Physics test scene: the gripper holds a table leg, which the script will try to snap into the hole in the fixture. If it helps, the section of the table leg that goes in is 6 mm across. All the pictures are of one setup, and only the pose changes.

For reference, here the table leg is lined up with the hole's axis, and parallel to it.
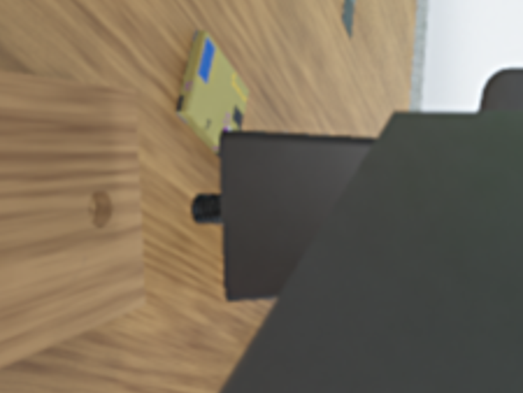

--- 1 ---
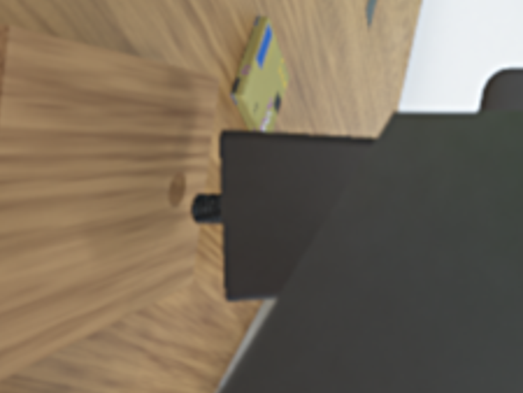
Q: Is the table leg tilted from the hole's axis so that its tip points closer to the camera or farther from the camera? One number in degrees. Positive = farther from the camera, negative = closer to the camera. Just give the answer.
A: 5
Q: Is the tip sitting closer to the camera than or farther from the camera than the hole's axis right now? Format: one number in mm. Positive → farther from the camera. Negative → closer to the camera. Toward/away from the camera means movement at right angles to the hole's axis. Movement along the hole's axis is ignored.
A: -4

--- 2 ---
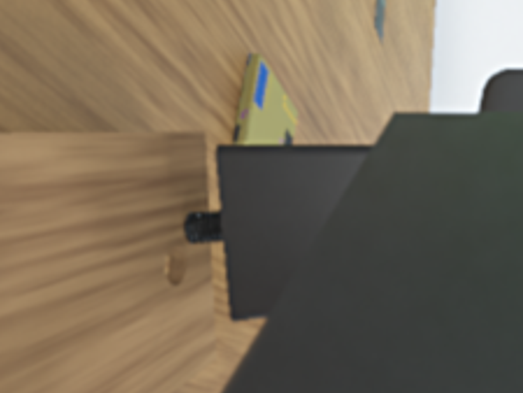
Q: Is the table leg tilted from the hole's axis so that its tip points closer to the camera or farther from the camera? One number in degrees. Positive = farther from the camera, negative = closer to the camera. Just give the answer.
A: -4
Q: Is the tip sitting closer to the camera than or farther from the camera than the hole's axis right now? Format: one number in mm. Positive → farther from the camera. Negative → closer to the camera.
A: 3

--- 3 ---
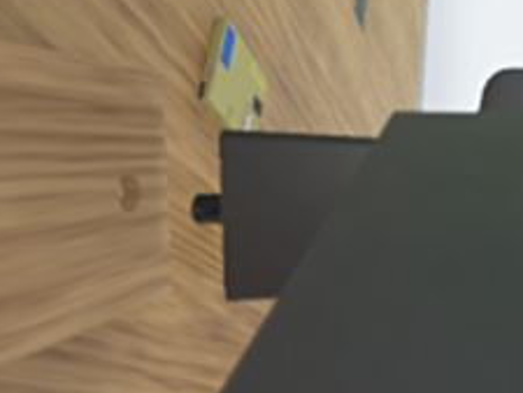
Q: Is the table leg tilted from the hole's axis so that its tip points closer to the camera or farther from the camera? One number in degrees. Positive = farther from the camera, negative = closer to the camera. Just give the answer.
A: 0
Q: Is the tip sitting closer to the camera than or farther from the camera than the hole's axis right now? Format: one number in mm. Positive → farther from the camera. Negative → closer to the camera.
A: 3

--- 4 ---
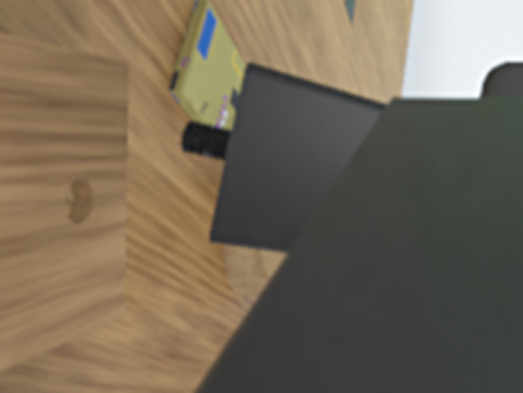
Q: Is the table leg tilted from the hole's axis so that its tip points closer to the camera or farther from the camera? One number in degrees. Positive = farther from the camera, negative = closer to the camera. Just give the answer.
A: -6
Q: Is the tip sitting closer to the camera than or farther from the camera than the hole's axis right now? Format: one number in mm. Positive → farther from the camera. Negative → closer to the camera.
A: 11

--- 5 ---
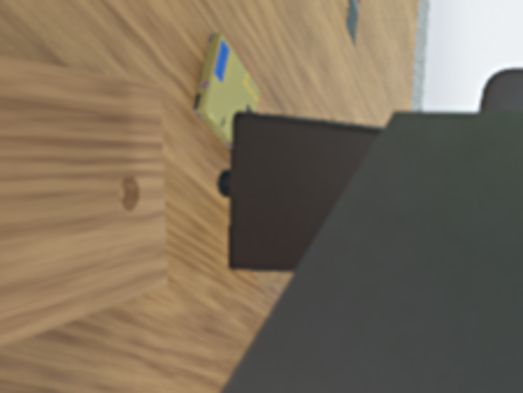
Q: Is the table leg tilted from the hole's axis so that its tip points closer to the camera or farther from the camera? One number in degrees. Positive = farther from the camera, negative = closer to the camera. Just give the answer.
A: 10
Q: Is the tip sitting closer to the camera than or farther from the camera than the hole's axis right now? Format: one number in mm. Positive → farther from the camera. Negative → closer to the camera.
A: 0

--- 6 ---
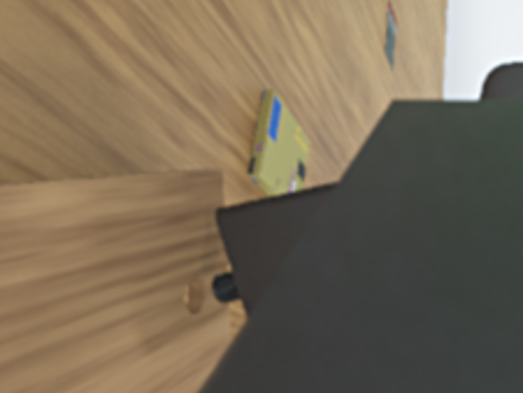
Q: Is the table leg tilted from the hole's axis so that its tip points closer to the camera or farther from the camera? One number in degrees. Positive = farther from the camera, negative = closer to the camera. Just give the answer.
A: 4
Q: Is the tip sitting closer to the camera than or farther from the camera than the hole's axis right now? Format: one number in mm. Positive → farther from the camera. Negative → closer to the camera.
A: 4

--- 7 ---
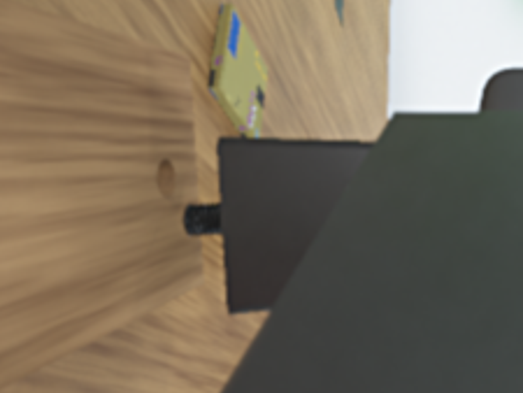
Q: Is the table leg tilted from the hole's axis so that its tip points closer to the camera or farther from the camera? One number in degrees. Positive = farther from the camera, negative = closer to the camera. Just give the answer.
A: 0
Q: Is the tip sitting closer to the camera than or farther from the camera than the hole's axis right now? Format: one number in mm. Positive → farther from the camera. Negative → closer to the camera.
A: 2
